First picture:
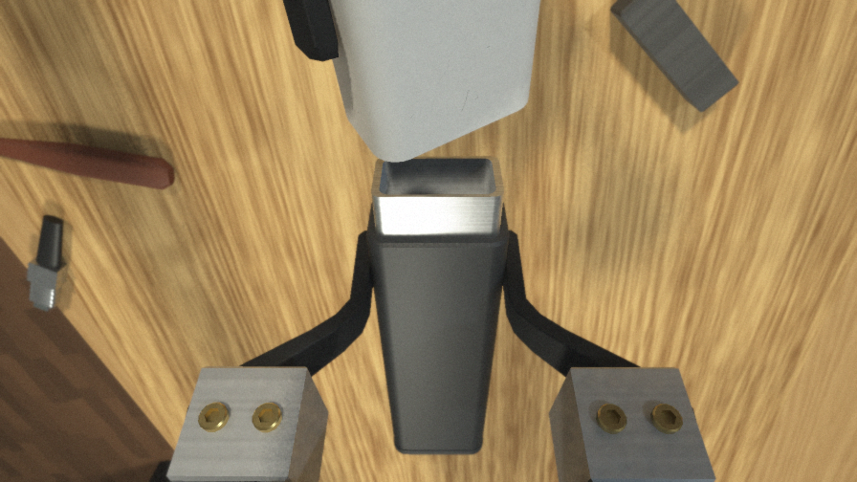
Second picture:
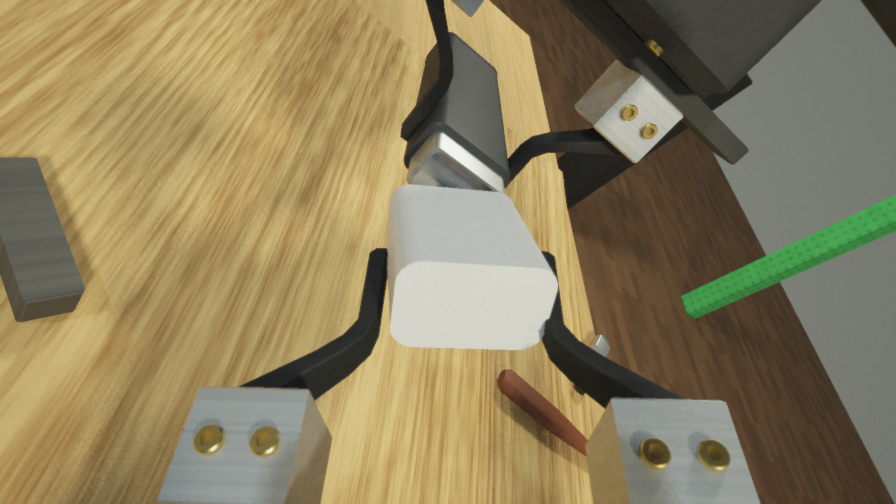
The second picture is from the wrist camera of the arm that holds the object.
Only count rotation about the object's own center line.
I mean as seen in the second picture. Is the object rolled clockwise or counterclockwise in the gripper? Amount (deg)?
clockwise, 8°

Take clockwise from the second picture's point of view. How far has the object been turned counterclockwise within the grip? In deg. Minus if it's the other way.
-8
